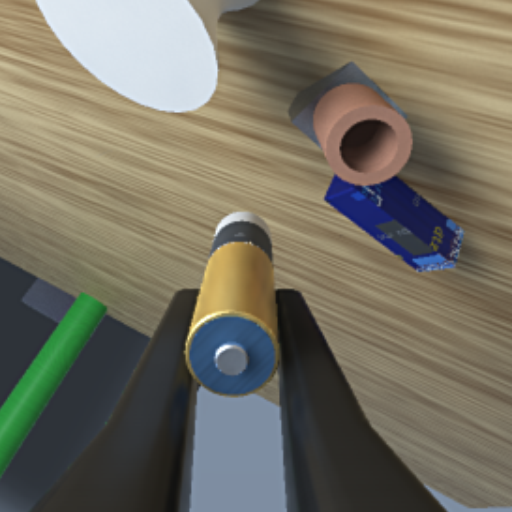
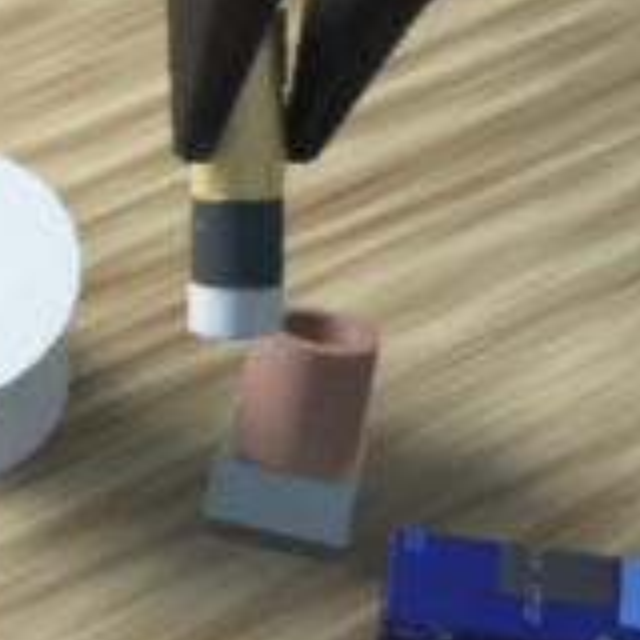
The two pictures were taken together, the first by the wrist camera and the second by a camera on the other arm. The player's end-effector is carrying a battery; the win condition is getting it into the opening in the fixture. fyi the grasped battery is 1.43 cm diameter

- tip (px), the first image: [243, 238]
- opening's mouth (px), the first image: [368, 146]
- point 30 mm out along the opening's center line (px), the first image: [407, 202]
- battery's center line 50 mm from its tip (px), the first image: [232, 356]
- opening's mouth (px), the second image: [318, 328]
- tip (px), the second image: [236, 330]
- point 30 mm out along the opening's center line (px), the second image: [350, 164]
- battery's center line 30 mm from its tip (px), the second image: [238, 137]
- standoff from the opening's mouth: 10 mm
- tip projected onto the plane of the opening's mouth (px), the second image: [225, 391]
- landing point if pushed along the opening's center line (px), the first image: [242, 217]
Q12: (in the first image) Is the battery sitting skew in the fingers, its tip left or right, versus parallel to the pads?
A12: right
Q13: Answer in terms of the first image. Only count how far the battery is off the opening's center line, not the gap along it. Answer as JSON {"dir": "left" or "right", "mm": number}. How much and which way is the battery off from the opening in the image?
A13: {"dir": "left", "mm": 37}
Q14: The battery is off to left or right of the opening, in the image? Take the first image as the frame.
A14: Left
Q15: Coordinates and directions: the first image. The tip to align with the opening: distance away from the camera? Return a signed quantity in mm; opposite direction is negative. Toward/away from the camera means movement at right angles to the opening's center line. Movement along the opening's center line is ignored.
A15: -10
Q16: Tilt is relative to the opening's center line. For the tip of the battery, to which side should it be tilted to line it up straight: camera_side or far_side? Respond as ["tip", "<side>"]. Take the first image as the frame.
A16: ["tip", "camera_side"]
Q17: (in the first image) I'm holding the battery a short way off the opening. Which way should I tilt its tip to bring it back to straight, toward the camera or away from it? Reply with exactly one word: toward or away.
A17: toward
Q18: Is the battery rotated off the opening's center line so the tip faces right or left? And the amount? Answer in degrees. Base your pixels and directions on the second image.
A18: right, 9°
